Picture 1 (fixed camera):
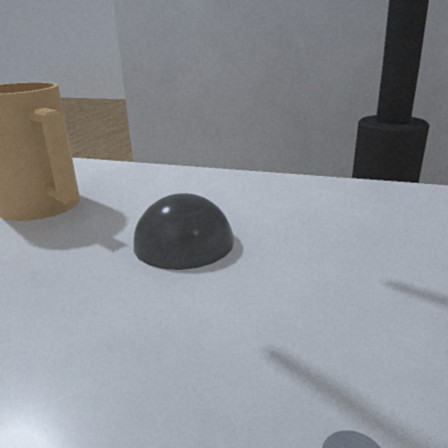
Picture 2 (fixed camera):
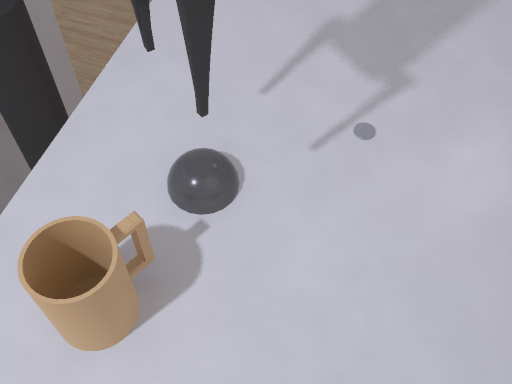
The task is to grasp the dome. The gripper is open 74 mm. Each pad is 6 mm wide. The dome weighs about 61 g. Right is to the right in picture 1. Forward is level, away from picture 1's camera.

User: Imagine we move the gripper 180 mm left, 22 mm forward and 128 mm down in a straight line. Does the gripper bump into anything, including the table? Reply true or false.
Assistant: true
